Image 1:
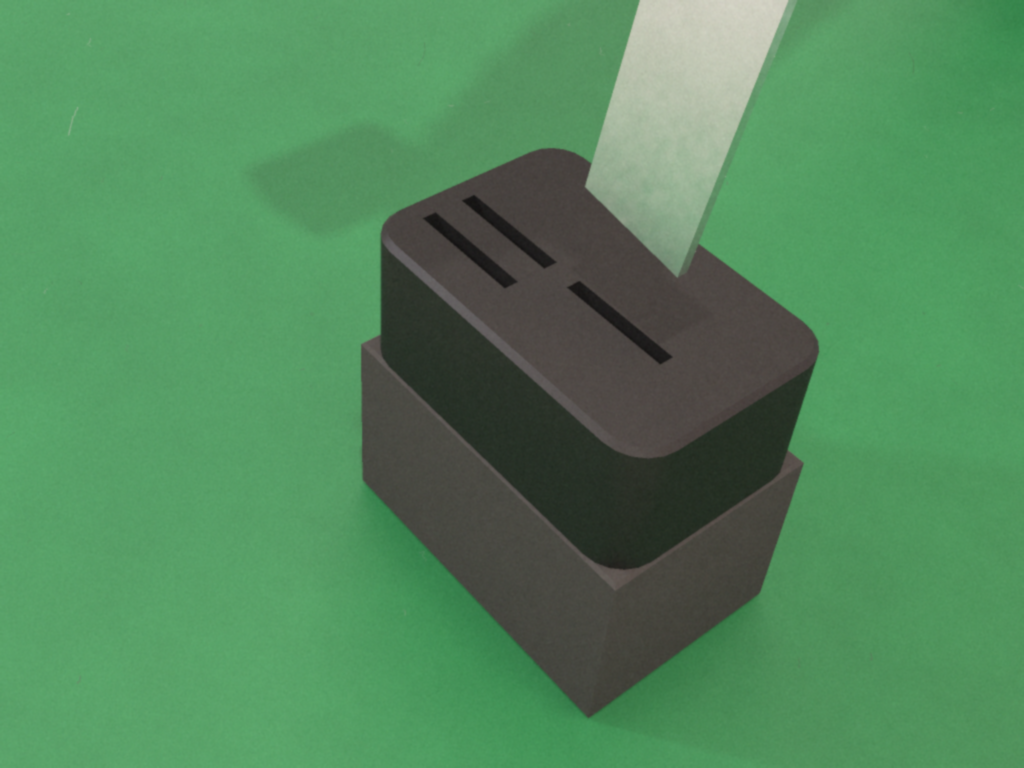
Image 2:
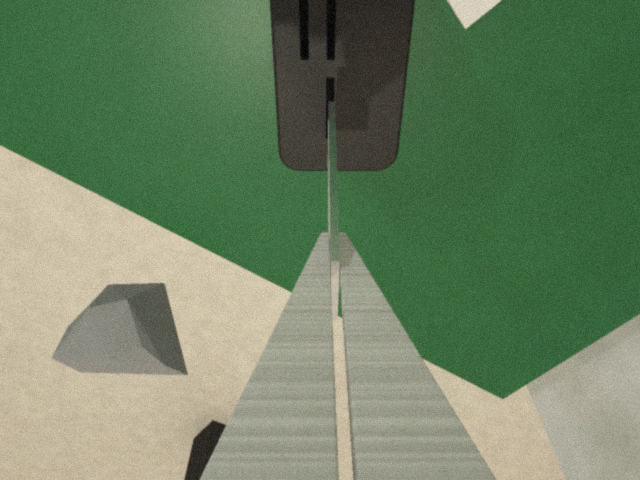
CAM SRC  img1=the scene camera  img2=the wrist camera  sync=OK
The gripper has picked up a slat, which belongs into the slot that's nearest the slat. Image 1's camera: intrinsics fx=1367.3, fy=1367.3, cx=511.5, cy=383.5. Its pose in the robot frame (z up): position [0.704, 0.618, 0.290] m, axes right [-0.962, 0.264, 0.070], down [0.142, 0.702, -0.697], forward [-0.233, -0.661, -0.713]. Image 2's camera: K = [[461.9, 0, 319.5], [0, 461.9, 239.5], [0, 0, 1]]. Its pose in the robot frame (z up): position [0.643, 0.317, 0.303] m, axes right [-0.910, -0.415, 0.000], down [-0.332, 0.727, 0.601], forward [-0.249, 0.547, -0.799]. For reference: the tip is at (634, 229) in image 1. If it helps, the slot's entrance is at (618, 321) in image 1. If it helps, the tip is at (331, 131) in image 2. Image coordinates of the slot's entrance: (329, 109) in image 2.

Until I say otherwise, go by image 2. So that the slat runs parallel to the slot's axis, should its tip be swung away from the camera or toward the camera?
Away
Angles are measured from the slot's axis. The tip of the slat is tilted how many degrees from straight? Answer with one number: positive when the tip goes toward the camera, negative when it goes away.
+9.2°
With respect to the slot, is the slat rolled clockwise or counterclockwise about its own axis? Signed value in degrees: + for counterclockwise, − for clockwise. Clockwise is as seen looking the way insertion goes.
0.0
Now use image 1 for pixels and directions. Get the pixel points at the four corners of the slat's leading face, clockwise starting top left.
(584, 187), (594, 182), (686, 272), (677, 278)
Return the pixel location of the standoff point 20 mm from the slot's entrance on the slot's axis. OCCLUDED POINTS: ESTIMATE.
(629, 257)
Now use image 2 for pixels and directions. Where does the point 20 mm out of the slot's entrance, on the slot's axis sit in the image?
(330, 124)
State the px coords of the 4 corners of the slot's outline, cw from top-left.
(326, 77), (334, 77), (333, 138), (325, 138)
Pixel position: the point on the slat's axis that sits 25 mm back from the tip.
(331, 163)
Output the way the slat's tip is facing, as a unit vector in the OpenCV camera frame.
[0.01, -0.72, 0.69]
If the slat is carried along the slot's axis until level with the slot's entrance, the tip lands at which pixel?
(330, 109)
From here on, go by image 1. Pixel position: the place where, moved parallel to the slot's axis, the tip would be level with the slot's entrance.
(619, 321)
